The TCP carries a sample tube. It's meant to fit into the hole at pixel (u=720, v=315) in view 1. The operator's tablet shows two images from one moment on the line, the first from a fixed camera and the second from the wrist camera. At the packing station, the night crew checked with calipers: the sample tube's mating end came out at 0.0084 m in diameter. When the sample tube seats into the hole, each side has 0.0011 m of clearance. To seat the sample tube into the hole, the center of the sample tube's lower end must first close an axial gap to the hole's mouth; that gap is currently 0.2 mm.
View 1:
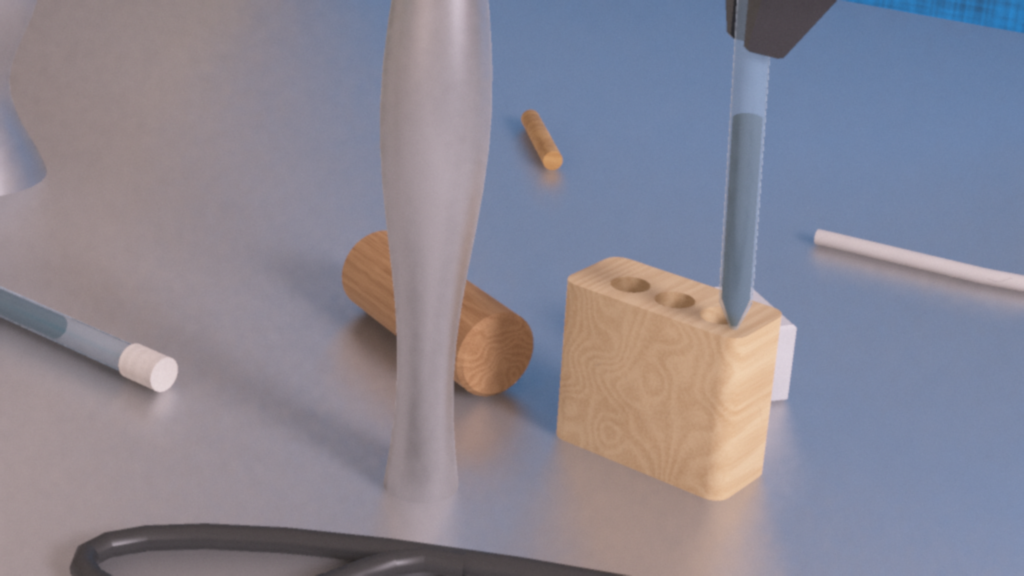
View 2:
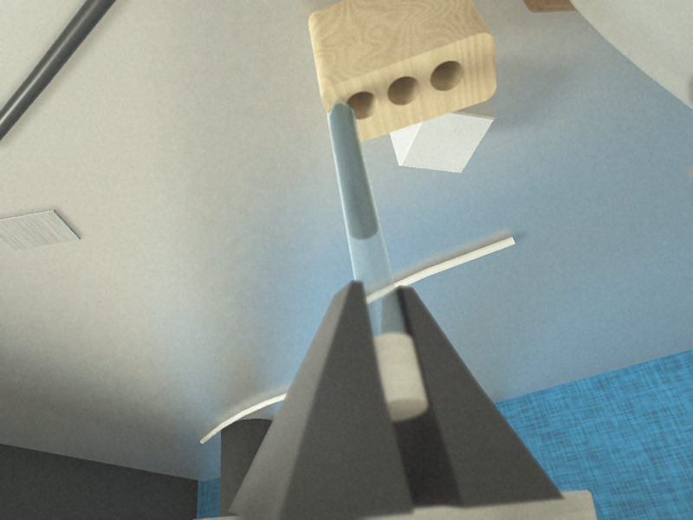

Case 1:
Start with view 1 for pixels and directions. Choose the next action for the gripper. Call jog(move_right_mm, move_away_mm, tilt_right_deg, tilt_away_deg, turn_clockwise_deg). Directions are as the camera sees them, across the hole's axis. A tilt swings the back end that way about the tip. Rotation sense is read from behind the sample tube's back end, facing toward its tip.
jog(-3.6, 7.2, 2, 3, 0)

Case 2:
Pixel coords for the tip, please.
[733, 327]

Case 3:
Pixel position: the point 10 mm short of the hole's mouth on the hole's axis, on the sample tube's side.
[724, 279]

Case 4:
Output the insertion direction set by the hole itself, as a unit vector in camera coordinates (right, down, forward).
[-0.05, 0.92, 0.40]

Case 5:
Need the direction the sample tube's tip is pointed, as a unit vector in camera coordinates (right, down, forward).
[0.00, 0.90, 0.44]

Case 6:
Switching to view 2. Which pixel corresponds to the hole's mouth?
[361, 105]

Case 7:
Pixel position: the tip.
[338, 102]

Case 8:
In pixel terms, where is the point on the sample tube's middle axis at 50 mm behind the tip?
[360, 212]

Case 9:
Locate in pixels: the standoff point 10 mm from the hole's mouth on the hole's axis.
[366, 125]

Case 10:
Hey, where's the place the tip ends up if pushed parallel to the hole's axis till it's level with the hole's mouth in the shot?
[338, 101]

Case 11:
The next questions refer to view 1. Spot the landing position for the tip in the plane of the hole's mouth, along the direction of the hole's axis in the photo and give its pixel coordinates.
[733, 328]
